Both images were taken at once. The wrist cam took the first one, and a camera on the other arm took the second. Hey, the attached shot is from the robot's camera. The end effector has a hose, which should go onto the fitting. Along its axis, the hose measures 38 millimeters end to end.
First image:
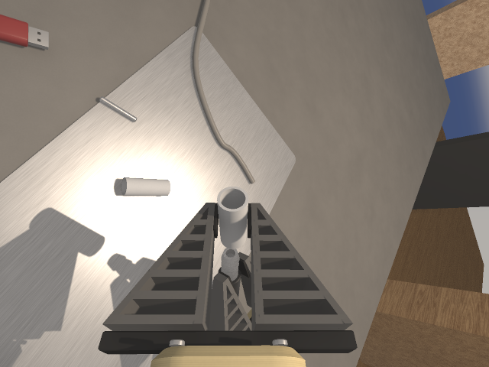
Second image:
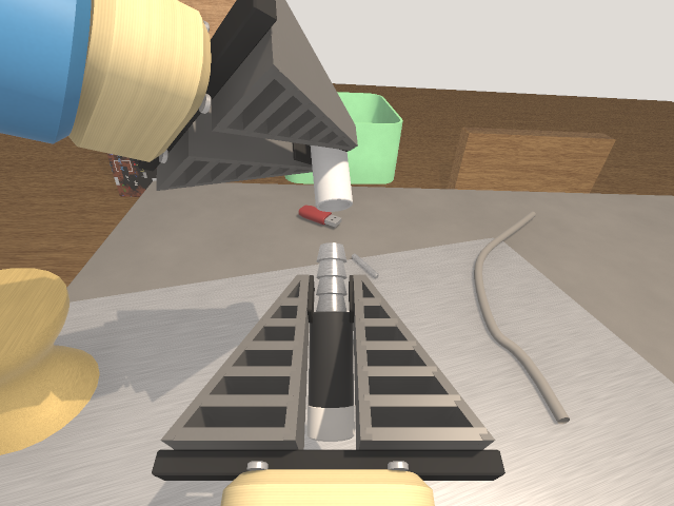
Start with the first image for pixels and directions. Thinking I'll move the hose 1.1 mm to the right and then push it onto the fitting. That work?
Not yet. That move goes the wrong way. Tilt the hose's back end 2° to the right and 6° further from the camera, pivoting on its leading end. Shift the hose 1.1 mm to the left. Then push it straight on.
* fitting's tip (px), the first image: [230, 253]
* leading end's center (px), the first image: [233, 237]
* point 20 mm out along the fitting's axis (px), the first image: [231, 234]
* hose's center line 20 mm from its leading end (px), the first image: [233, 218]
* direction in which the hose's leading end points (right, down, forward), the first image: [-0.03, 0.65, 0.76]
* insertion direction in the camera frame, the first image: [-0.07, 0.72, 0.69]
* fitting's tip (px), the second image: [331, 246]
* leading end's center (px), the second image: [334, 205]
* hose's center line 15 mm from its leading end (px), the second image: [330, 171]
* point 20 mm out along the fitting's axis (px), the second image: [331, 197]
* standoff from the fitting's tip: 16.3 mm
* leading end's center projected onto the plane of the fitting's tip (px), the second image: [334, 245]
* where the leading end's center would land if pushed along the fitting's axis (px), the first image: [232, 252]
